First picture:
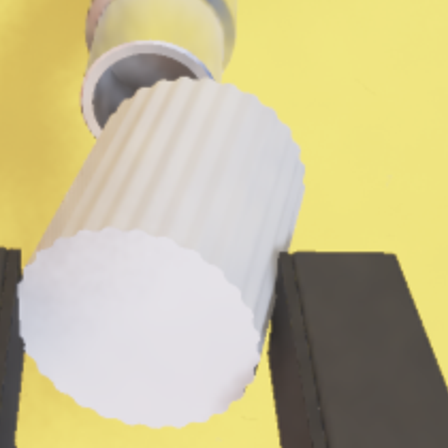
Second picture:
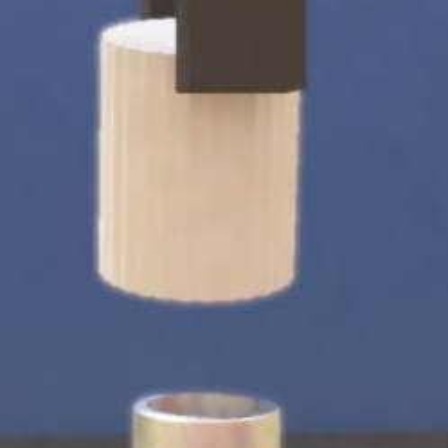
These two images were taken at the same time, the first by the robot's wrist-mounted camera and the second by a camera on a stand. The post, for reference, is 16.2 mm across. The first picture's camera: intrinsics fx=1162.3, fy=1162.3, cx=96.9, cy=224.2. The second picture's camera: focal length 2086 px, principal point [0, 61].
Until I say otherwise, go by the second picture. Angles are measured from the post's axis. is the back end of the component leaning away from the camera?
no
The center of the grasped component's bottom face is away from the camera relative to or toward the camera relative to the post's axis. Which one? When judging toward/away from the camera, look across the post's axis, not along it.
away
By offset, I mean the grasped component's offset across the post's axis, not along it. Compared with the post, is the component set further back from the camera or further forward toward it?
Further back
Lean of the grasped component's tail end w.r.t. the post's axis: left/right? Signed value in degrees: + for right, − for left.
1
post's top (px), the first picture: [149, 105]
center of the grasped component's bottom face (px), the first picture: [200, 171]
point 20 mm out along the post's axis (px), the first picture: [134, 202]
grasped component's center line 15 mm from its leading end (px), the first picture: [166, 253]
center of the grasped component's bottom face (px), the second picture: [196, 272]
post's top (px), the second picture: [206, 405]
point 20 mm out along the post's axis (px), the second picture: [206, 223]
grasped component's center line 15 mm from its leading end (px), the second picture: [198, 142]
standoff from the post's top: 14 mm
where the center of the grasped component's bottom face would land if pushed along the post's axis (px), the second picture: [195, 394]
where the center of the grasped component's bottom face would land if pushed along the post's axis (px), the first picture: [204, 105]
